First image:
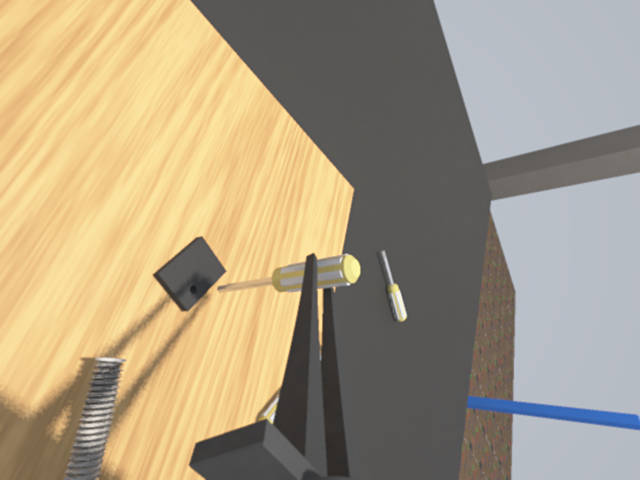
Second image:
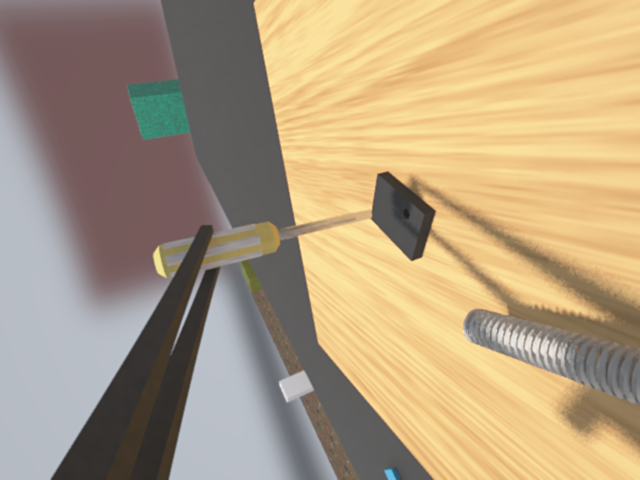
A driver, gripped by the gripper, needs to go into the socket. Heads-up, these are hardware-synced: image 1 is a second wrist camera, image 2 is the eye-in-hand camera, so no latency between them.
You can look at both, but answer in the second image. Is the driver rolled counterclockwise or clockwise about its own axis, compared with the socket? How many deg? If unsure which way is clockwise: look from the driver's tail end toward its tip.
Unclear from this view: somewhere between 0 degrees and 30 degrees counterclockwise. I'd look again from closer, or from another side.

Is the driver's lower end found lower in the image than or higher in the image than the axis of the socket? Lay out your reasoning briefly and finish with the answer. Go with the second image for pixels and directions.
Tip at (370, 213), socket at (405, 213)
Gap along the axis ≈ 22.3 mm
Pushed straight in, it lands at (403, 204)
Its miss has a component of 10.1 px up in the image
Scale that way ≈ 1.78 px/mm
Offset = 10.1 / 1.78 = 5.7 mm
Answer: higher

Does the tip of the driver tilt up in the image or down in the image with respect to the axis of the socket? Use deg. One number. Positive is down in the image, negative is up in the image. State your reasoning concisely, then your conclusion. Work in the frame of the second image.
Tip at (370, 213)
50 mm back along its center line: (281, 234)
If it were straight, that would be at (283, 238)
The difference has a component of 4.7 px up in the image
At about 2.03 px/mm, that's 4.7 / 2.03 = 2.3 mm
Its tail end leans asin(2.3 / 50) = 3° that way, so its tip points down in the image
Answer: +3

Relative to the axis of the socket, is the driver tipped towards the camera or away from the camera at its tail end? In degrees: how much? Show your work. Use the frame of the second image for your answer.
If it were straight, the driver would be seen about 61° from end-on
It's seen about 63° from end-on
Its tail end leans 63 - 61 = 2° away from the camera, so its tip points towards the camera
Answer: away, 2 degrees

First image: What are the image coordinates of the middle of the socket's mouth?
(193, 289)

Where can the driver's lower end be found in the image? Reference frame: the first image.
(219, 289)

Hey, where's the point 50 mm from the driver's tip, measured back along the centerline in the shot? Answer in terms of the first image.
(273, 280)

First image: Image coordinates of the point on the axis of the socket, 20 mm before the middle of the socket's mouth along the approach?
(210, 287)

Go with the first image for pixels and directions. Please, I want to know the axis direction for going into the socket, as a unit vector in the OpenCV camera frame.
[-0.80, 0.14, 0.59]

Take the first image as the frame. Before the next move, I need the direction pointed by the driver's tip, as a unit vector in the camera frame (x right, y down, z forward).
[-0.82, 0.18, 0.54]

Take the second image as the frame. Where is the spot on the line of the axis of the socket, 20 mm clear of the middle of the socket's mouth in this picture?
(375, 222)

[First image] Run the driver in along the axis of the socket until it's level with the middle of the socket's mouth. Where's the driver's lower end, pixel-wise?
(200, 291)

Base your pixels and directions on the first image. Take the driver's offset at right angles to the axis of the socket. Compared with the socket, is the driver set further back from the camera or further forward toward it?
Further back

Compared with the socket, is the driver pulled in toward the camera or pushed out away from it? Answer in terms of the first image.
Pushed out

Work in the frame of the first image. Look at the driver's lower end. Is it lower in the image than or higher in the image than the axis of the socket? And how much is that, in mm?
lower, 1.6 mm
